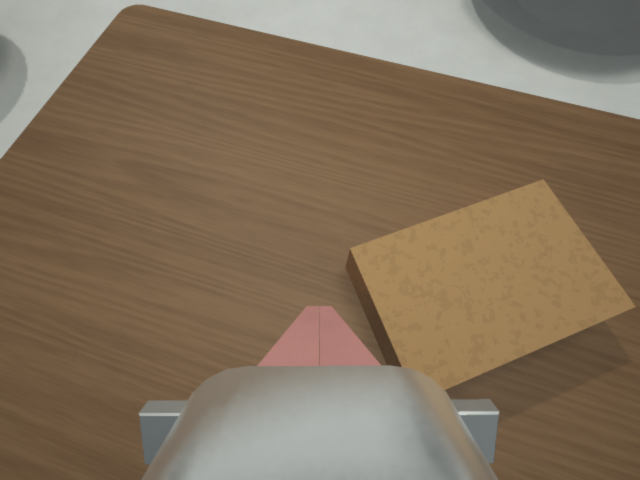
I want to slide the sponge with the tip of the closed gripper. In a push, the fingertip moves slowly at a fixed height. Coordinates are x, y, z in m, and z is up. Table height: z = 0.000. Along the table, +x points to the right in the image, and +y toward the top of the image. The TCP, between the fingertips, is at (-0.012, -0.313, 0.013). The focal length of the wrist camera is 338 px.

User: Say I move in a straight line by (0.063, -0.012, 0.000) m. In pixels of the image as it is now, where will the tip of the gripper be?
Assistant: (449, 342)

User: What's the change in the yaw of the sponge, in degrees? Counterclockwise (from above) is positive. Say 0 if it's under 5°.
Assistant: 20

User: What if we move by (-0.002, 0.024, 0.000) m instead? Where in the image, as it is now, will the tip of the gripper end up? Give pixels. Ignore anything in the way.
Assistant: (315, 269)
